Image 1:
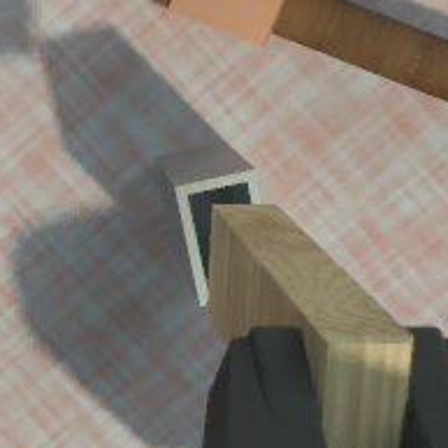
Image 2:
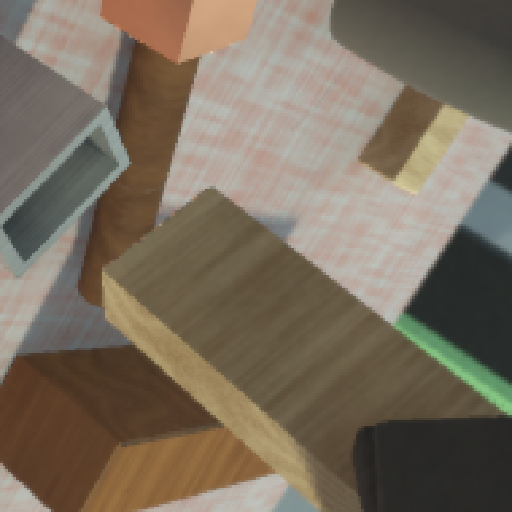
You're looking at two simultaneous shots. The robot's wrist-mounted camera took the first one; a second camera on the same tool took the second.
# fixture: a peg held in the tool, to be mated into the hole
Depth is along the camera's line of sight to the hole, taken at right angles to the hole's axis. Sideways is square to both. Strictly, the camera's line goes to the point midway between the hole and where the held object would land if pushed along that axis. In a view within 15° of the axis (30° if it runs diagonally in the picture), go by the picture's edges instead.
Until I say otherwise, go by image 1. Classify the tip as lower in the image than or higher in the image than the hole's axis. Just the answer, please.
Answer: Higher
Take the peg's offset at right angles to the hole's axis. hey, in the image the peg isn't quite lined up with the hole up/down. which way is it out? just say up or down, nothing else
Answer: up
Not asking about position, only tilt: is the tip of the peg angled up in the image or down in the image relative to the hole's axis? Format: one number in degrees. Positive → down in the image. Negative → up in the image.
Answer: -2.2
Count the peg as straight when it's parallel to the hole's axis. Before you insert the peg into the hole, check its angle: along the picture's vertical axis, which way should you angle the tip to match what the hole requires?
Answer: Down
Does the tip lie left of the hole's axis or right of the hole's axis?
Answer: Left
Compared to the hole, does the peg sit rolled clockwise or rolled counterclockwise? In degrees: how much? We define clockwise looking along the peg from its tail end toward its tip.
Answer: 13.7° clockwise
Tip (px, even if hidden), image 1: (240, 258)
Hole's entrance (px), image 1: (227, 238)
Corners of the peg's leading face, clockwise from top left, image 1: (214, 207), (271, 207), (264, 308), (209, 308)
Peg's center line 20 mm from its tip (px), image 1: (281, 311)
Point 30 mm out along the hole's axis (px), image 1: (275, 302)
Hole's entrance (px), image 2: (61, 194)
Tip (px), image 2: (155, 249)
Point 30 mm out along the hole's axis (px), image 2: (266, 347)
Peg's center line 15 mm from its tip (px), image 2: (258, 336)
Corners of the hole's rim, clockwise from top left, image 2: (100, 123), (118, 165), (24, 263), (0, 226)
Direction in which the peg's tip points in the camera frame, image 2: [-0.63, -0.57, 0.52]
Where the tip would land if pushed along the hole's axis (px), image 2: (66, 184)
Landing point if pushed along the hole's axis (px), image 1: (221, 232)
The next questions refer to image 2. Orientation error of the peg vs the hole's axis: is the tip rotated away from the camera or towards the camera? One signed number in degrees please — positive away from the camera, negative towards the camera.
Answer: -1.2
